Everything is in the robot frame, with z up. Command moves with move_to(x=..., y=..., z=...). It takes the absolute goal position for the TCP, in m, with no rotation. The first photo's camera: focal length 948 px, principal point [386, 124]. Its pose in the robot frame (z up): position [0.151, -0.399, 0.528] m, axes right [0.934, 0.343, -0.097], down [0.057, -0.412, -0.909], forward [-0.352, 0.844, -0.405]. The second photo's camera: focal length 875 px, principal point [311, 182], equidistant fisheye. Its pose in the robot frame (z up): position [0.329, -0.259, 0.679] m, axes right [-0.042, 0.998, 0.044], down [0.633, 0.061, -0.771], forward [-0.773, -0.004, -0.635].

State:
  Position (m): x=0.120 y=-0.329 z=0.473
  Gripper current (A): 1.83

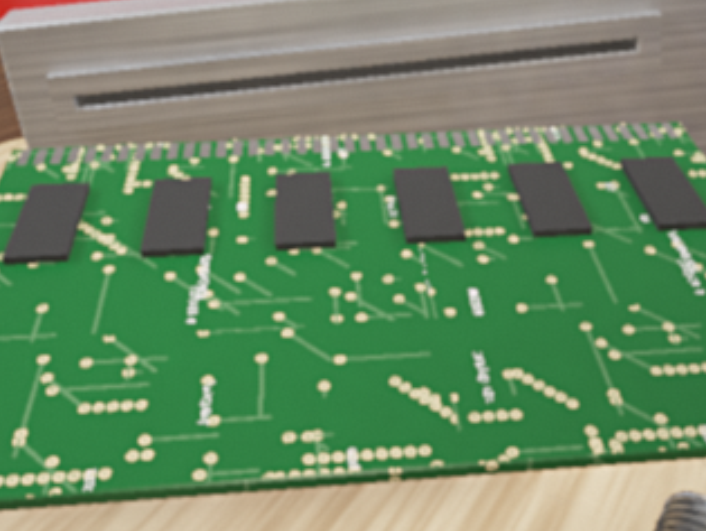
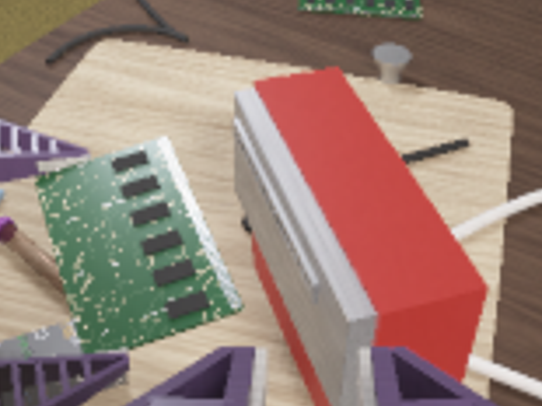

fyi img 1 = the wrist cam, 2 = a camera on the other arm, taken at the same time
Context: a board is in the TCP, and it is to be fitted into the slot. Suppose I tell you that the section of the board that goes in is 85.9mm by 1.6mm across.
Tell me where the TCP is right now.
x=0.120 y=-0.329 z=0.473
